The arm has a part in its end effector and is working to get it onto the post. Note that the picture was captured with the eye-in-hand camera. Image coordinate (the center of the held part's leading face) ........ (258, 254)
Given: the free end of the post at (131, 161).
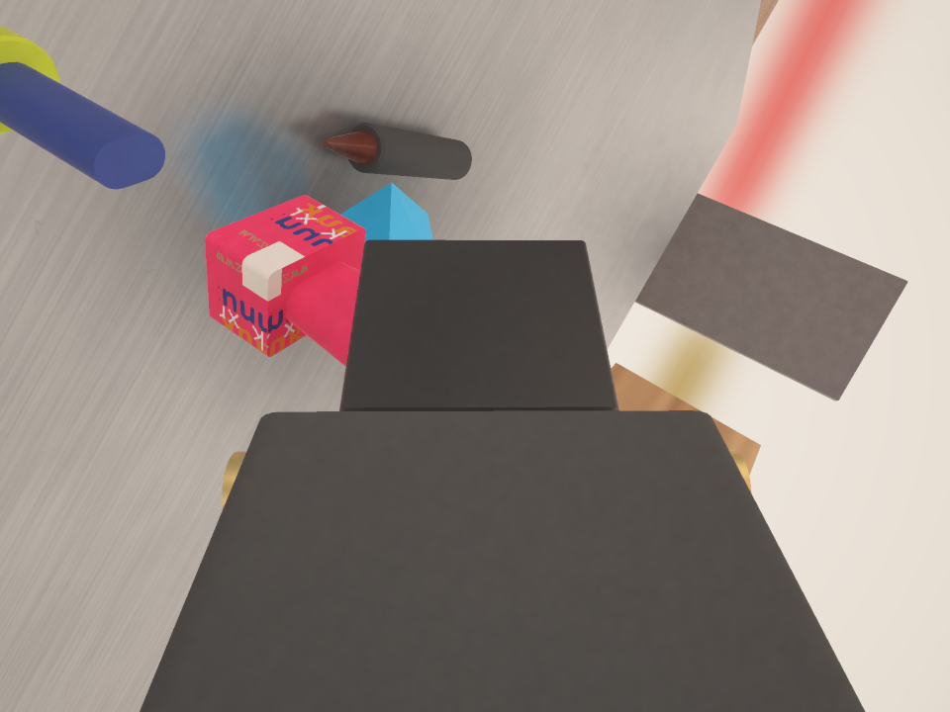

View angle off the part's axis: 53.0°
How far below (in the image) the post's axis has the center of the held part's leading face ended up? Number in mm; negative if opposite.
2
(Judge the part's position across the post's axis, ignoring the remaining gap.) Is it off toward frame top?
No
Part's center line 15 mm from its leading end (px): (343, 307)
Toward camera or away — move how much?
1 mm toward the camera.
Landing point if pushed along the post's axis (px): (130, 177)
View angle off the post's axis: 39.4°
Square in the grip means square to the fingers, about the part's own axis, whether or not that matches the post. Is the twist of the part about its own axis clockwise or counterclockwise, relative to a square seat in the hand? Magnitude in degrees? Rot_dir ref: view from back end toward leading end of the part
Clockwise, 17.1°
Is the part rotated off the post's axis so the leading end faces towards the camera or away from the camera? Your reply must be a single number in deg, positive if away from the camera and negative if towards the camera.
-2.3
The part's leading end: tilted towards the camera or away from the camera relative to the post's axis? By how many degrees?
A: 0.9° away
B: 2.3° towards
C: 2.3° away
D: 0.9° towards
B
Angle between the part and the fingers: 54.2°
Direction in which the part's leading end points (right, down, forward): [-0.82, -0.50, 0.29]
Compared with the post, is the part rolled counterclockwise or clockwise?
Clockwise
